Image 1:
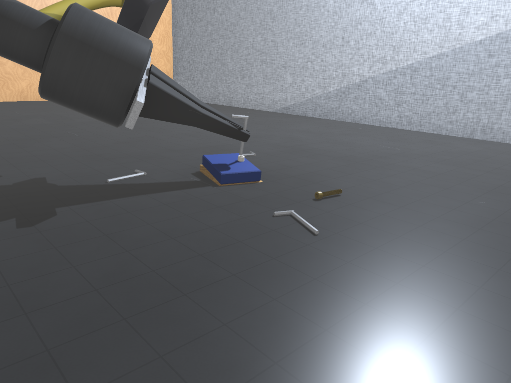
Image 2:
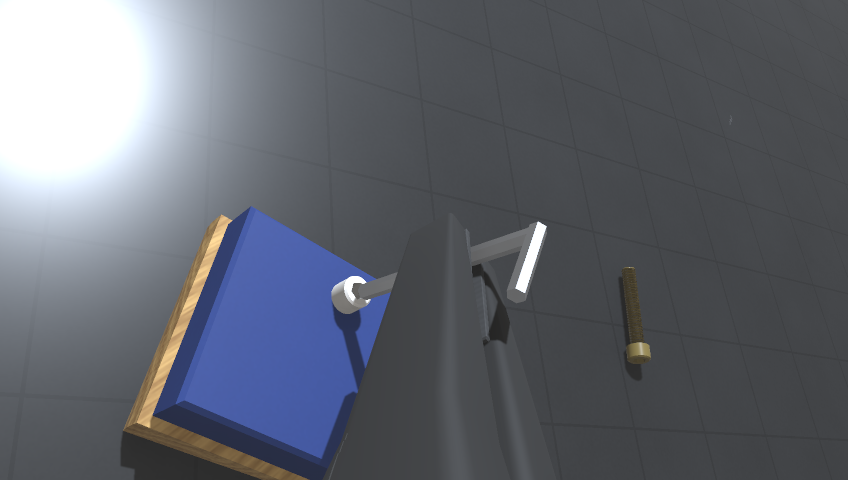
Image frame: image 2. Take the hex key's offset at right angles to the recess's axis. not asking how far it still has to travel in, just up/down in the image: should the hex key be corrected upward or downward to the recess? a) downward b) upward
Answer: b
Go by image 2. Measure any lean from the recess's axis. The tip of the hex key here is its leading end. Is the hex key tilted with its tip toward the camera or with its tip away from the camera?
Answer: It's tilted 6.1° with its tip toward the camera.
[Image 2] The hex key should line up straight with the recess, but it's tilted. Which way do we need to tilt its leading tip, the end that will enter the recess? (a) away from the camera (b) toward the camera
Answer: a
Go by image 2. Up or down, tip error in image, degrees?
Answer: Up 6.7°
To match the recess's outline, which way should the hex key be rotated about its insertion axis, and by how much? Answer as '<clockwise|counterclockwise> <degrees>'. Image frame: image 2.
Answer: counterclockwise 14.3
